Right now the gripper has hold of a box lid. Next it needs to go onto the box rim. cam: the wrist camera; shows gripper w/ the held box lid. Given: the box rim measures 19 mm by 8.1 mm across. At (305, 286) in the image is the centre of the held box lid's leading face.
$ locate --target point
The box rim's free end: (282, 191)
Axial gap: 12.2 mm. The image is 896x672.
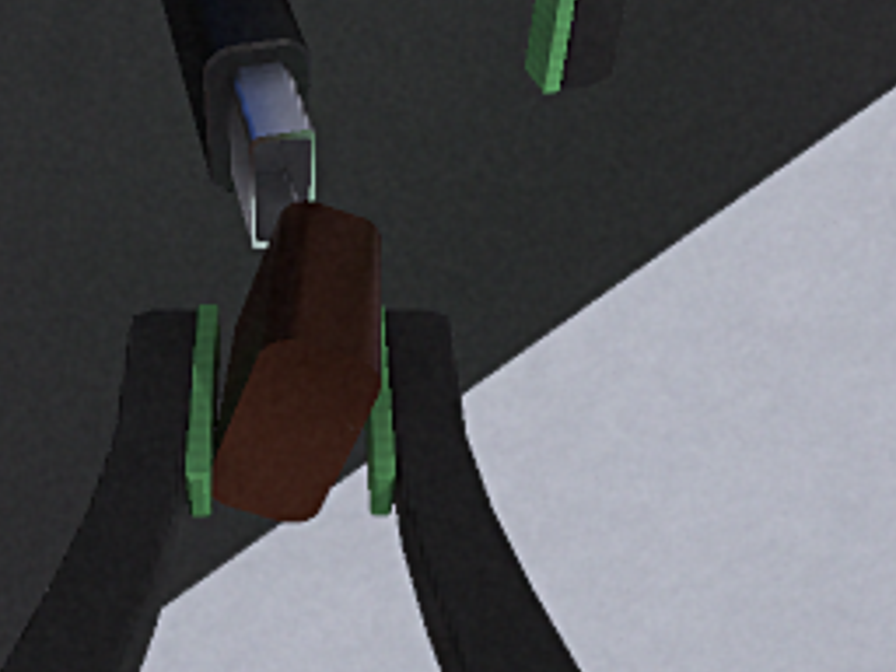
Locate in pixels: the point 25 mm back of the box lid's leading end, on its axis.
(291, 427)
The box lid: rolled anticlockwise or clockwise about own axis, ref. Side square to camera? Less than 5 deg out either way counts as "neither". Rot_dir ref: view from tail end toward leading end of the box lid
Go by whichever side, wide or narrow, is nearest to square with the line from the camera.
Clockwise
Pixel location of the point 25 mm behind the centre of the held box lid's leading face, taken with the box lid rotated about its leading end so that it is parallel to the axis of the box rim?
(362, 459)
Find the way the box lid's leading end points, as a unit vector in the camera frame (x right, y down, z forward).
[0.07, -0.53, 0.84]
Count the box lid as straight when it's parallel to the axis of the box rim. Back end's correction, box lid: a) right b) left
a
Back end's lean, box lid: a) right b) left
b
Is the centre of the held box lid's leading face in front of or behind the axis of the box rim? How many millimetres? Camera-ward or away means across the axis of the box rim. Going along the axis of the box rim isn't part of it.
Behind, 4.3 mm
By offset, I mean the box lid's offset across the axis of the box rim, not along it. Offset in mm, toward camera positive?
-4.3 mm
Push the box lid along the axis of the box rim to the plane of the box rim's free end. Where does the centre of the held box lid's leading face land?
(283, 217)
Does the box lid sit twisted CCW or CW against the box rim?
It sits twisted 19.8° CW.
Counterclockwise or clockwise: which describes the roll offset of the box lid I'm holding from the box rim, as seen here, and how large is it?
Clockwise, 19.8°.
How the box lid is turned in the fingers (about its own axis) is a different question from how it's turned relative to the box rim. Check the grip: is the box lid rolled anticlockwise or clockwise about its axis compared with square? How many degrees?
Clockwise, 18.8 deg
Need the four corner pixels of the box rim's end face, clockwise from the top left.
(248, 138), (315, 128), (313, 240), (252, 250)
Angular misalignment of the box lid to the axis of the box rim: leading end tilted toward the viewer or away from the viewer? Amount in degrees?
Away, 17.3 deg
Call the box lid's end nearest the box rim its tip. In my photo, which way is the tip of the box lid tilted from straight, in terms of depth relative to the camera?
Away from the camera
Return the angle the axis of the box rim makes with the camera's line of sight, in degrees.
44.7 deg
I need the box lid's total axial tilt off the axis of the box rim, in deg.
21.7 deg
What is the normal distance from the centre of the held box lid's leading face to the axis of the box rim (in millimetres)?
4.4 mm
